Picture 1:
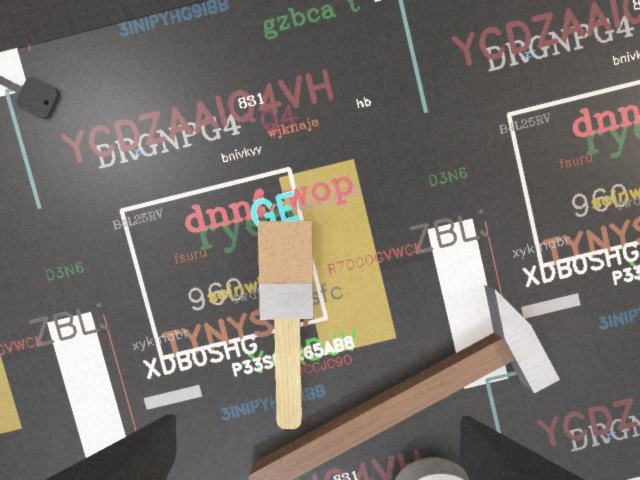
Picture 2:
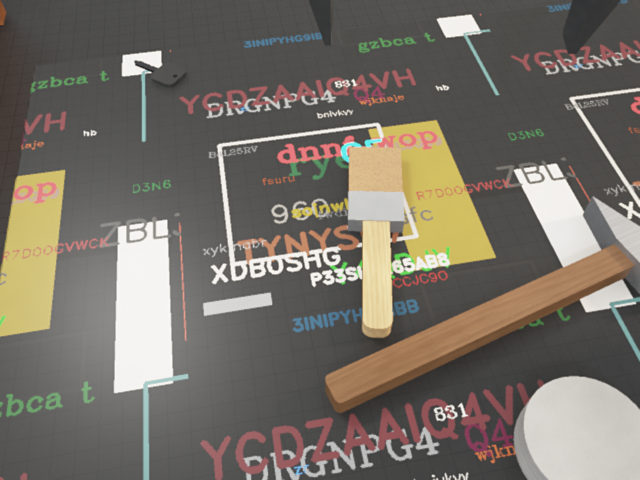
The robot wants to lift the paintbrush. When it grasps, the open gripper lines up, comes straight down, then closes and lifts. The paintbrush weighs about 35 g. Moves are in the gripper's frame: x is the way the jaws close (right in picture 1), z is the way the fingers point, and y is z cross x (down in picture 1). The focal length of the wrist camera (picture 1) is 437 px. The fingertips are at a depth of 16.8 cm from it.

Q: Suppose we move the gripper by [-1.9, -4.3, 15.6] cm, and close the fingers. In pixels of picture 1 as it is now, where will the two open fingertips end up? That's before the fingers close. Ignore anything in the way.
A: [219, 270] and [367, 271]

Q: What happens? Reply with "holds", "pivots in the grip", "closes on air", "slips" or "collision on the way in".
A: holds
